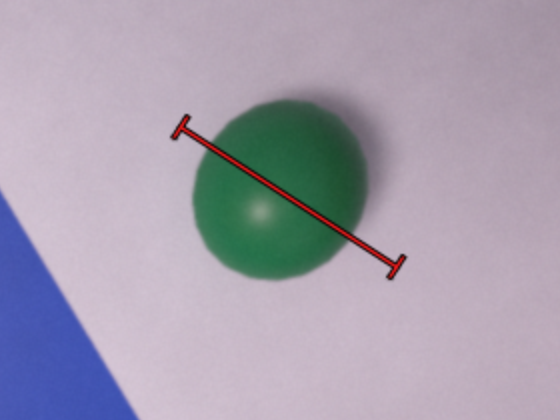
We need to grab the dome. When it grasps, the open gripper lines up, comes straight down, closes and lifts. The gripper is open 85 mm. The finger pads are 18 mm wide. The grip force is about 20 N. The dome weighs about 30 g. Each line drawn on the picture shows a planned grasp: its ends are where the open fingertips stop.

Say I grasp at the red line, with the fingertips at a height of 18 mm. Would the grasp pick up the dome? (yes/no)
no
